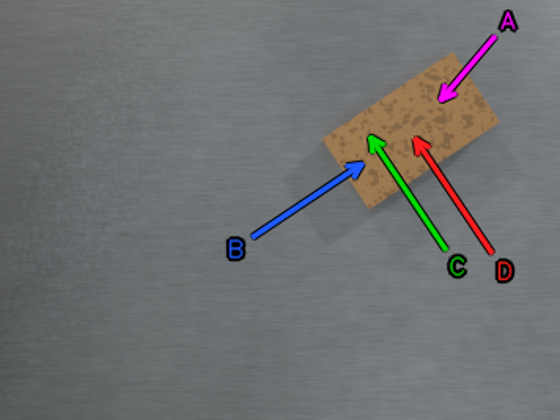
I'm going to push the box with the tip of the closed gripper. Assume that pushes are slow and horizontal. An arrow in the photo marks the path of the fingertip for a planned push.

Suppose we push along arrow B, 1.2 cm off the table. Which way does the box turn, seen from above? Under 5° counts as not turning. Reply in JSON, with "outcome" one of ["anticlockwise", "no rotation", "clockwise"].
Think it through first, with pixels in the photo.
The push goes from (253, 236) to (361, 164).
In the photo, it goes mostly right.
The center of mass is at (409, 131).
The push's line passes through the center of mass.
Pushing right, through the center of mass, slides it with almost no turn.
Answer: {"outcome": "no rotation"}
